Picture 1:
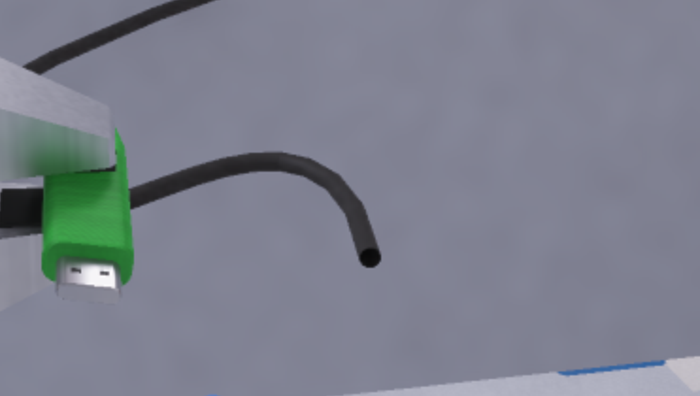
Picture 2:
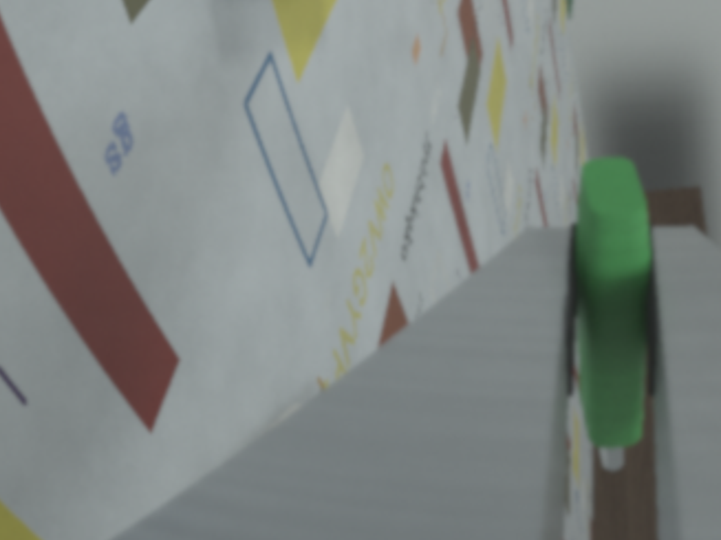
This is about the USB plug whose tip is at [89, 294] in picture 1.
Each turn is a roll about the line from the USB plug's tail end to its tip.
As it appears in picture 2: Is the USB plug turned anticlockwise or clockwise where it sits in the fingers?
Anticlockwise
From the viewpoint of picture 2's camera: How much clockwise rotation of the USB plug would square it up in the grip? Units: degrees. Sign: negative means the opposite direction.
9
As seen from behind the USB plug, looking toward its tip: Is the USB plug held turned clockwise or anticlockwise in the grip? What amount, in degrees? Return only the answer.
Anticlockwise, 9 degrees
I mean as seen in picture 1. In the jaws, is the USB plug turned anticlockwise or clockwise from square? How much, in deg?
Clockwise, 9 degrees
